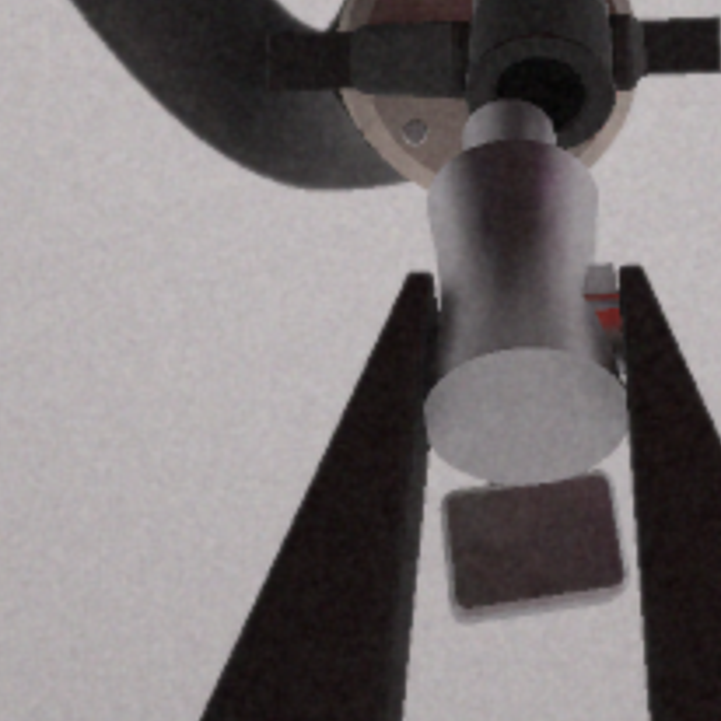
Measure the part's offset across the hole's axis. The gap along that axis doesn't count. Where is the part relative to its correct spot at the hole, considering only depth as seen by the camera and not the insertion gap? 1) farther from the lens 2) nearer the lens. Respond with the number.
1
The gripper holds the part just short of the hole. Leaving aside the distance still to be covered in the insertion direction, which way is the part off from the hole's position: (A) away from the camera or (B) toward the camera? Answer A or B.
A
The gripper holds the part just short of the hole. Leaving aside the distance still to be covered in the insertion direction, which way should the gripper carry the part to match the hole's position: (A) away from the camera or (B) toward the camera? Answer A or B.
B
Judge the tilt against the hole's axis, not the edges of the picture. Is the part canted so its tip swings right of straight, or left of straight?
Left
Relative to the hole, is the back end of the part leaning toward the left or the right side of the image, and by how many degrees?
Toward the right side, 4 degrees
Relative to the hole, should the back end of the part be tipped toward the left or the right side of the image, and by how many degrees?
Toward the left side, 4 degrees
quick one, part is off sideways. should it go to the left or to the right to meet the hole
to the right
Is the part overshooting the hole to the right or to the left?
left
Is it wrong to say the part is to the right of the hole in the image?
Yes
